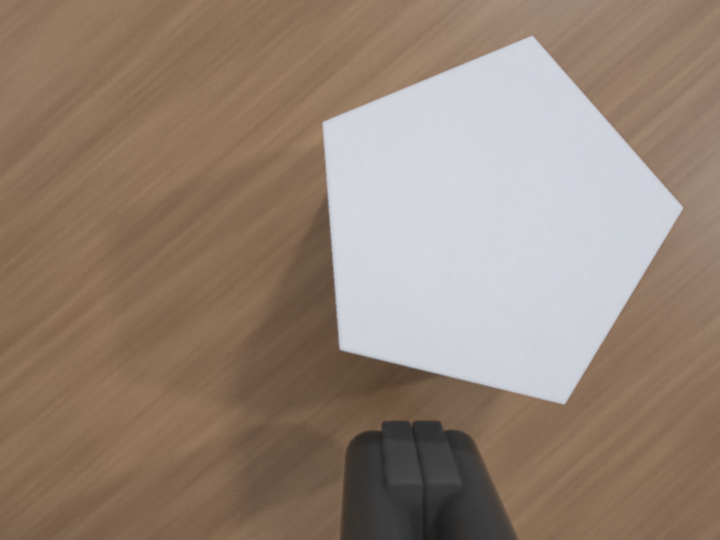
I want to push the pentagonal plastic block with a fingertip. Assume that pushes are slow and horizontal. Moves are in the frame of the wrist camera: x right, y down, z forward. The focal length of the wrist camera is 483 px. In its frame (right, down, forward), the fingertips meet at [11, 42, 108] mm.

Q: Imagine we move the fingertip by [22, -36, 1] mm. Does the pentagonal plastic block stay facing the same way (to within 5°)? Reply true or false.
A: false
